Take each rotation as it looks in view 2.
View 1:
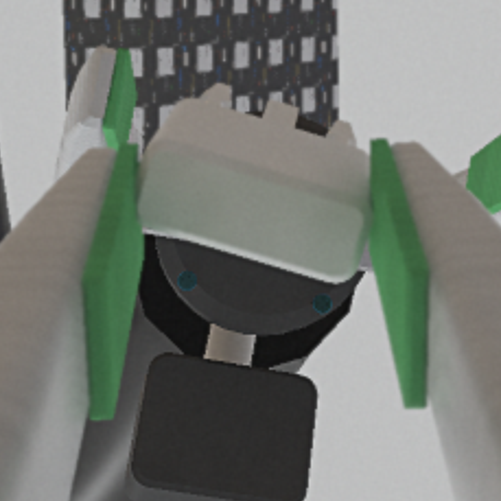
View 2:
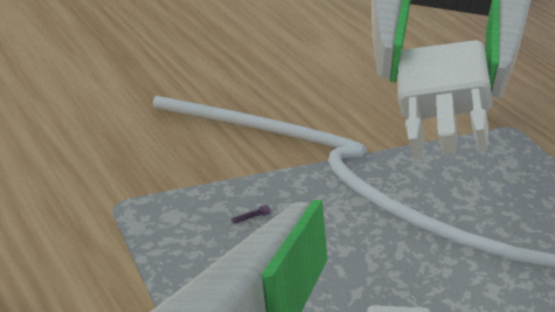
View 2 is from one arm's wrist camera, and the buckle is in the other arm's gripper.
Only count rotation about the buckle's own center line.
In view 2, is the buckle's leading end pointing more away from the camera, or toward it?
toward

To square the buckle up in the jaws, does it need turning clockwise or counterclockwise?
clockwise
